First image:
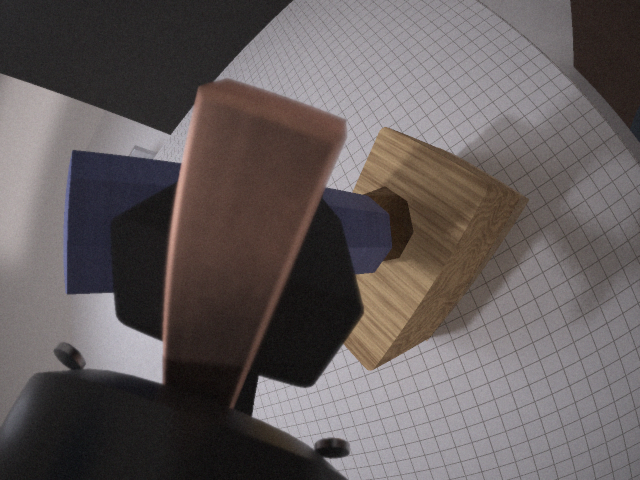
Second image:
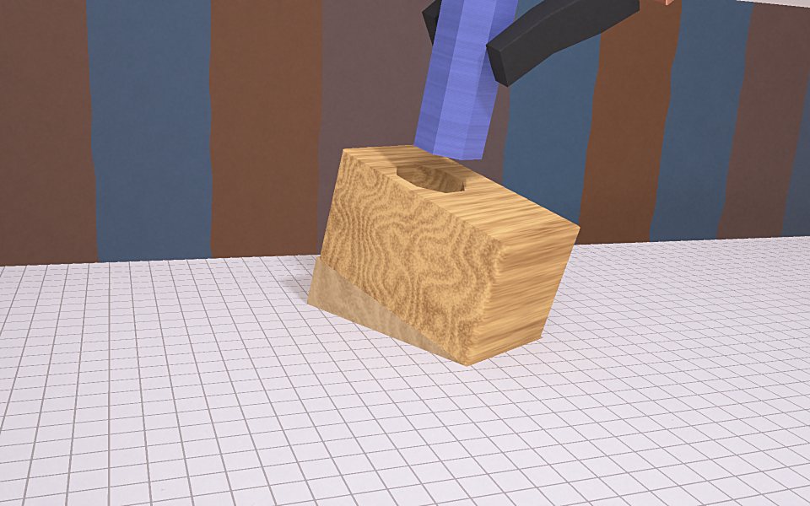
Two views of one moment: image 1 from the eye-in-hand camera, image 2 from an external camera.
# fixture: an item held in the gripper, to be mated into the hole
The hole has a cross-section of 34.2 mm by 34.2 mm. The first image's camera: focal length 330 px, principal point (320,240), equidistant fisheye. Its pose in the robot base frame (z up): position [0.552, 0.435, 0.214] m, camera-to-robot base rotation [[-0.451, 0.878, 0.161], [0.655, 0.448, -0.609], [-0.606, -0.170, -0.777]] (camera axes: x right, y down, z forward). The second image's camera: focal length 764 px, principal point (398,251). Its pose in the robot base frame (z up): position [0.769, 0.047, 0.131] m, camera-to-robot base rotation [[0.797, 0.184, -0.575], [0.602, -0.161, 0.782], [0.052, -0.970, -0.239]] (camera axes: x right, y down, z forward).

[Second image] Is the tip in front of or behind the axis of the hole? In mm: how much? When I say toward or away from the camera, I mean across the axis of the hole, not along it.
0.3 mm in front
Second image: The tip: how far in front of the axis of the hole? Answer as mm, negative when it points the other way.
0.3
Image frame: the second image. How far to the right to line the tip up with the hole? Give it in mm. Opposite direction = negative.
-4.5
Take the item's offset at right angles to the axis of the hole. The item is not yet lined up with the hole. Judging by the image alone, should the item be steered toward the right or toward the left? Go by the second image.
Toward the left
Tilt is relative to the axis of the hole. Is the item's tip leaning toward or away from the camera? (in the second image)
It's leaning toward the camera.
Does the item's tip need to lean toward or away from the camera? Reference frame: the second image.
It needs to lean away from the camera.
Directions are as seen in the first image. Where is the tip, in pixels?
(358,235)
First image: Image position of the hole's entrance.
(380,225)
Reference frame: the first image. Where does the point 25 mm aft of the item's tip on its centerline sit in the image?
(318,233)
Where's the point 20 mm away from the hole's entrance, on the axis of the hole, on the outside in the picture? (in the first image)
(353,225)
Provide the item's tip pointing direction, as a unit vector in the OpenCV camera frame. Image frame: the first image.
[0.70, 0.02, 0.72]
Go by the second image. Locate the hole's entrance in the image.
(430,178)
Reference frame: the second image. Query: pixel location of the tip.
(447,149)
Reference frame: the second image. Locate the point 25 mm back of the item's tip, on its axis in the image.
(458,98)
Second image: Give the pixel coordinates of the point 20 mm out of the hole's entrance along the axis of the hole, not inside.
(440,139)
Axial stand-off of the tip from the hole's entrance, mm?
16.6 mm
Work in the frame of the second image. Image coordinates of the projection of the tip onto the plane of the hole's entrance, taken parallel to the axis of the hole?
(439,180)
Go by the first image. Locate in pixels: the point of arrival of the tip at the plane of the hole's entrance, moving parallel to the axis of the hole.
(380,234)
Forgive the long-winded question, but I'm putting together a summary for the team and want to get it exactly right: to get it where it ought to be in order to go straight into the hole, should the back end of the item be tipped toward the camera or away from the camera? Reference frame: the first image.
Away
